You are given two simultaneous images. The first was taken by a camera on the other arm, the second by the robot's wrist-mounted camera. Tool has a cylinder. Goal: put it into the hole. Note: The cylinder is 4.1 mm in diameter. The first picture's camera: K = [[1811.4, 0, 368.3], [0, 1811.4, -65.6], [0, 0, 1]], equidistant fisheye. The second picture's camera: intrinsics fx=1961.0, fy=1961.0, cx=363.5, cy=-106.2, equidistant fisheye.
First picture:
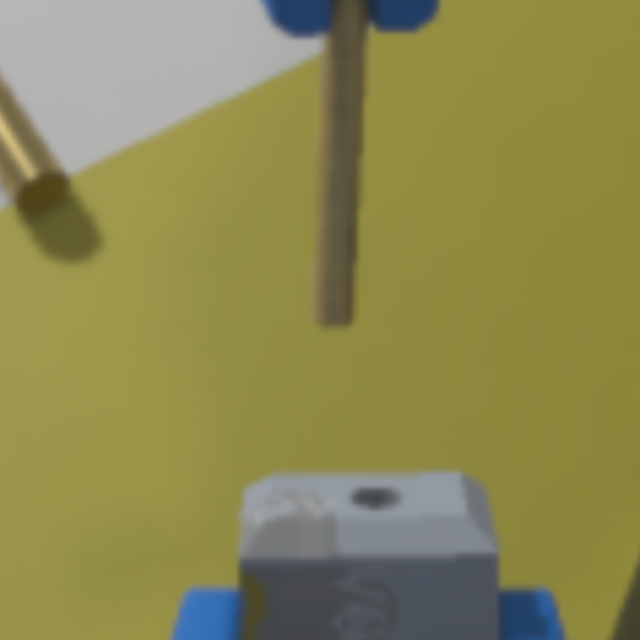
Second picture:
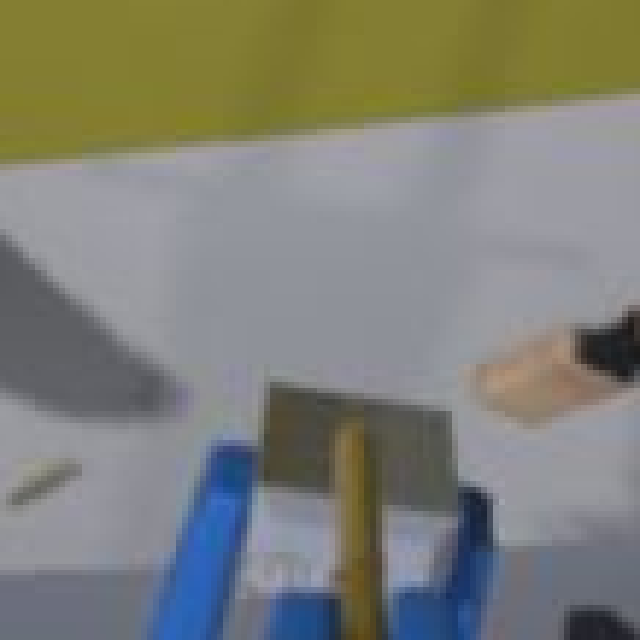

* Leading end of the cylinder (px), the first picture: [332, 319]
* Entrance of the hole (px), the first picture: [376, 497]
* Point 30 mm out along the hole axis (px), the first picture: [374, 163]
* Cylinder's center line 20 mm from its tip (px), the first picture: [341, 124]
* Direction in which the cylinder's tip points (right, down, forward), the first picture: [-0.05, 0.97, 0.25]
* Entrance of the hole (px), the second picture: [354, 576]
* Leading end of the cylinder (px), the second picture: [355, 442]
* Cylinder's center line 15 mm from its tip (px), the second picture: [359, 534]
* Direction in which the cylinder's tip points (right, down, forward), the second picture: [-0.03, -0.31, 0.95]
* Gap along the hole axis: 10 mm
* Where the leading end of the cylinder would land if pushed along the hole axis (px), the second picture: [355, 401]
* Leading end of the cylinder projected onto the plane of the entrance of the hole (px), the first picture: [333, 412]
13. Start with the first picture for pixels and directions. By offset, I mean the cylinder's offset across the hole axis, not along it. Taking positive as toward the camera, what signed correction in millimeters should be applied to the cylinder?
+20 mm
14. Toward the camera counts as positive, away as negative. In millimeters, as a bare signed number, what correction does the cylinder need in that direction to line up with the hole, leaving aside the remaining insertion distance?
20
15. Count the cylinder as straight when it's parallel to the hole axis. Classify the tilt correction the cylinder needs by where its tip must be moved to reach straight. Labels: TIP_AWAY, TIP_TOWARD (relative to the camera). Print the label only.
TIP_TOWARD
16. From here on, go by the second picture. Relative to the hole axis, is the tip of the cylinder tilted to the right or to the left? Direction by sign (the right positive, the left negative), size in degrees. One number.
-1
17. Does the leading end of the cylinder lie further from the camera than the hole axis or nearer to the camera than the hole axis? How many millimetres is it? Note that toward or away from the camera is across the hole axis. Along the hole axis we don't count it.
21 mm nearer
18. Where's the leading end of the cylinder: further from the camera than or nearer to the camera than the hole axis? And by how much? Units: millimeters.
21 mm nearer
